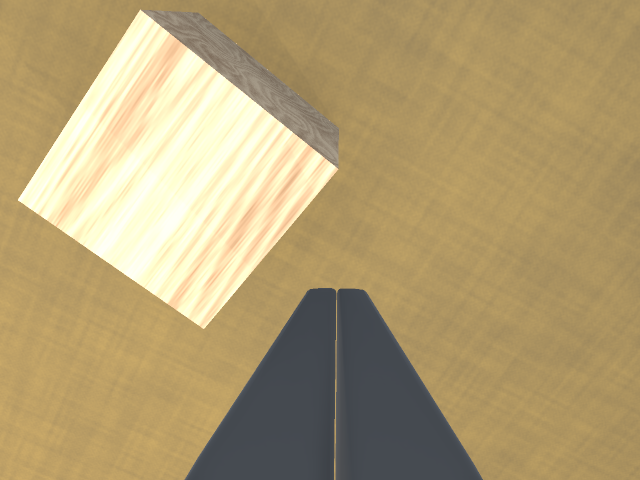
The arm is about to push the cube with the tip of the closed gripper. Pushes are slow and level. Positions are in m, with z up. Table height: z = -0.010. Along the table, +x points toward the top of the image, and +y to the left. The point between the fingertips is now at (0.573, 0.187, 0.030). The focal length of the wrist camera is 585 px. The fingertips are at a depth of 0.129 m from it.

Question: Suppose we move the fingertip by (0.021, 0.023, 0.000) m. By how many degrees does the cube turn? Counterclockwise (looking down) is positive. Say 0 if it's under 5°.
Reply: 0

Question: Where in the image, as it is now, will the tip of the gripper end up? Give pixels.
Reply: (225, 207)

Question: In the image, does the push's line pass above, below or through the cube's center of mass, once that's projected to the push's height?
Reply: Through it
